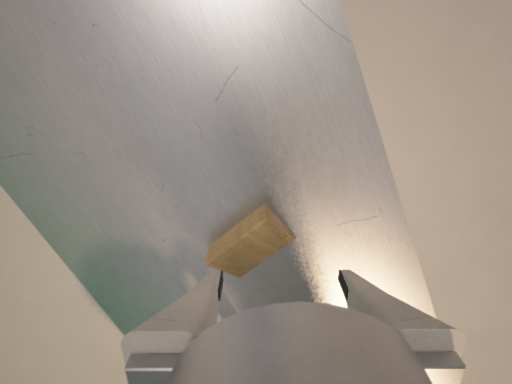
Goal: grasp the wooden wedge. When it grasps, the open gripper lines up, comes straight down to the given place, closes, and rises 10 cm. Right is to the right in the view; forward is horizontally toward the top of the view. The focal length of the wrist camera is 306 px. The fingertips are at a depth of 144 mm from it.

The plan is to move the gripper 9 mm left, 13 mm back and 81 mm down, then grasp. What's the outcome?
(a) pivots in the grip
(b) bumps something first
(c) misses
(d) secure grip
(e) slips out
e

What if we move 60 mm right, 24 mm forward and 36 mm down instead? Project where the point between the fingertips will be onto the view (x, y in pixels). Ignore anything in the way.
(387, 197)

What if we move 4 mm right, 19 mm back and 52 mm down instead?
(279, 249)

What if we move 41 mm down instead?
(275, 231)

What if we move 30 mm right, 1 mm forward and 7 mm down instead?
(341, 263)

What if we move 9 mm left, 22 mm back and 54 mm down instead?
(260, 251)

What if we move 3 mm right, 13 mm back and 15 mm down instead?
(283, 275)

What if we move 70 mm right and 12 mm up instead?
(443, 292)
